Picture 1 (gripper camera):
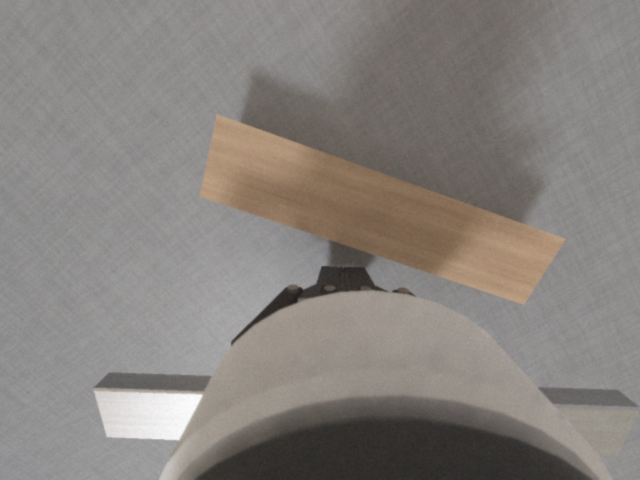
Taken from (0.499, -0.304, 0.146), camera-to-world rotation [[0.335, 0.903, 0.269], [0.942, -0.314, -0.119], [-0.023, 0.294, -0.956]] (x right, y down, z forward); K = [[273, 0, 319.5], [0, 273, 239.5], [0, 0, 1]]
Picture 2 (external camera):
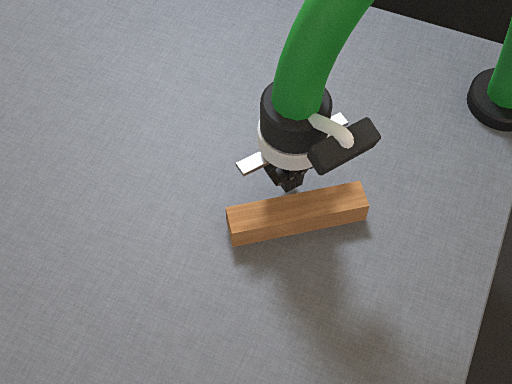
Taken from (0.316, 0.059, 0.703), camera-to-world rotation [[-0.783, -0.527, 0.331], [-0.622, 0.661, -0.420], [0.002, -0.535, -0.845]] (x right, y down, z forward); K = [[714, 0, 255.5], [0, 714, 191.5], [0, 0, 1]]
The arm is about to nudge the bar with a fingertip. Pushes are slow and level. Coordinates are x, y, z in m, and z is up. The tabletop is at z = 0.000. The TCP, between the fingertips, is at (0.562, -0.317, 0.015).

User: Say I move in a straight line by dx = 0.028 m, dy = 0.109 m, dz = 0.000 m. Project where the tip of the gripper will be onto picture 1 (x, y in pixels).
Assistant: (565, 265)

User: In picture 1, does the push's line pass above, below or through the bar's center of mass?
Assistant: Below it

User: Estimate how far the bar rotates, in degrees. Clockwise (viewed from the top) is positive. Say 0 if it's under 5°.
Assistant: -13
